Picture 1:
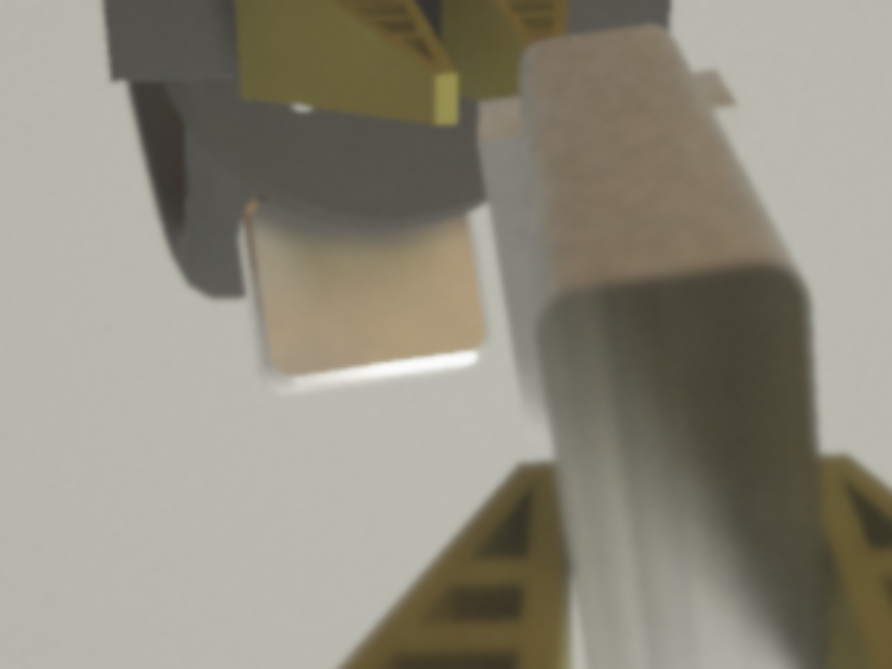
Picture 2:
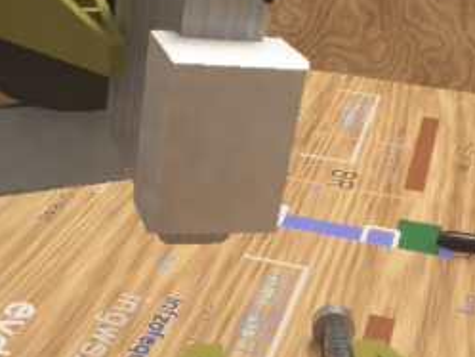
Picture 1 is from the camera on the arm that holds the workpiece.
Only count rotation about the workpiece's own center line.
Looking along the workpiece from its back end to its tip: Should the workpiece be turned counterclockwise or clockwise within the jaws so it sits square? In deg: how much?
5.4° clockwise
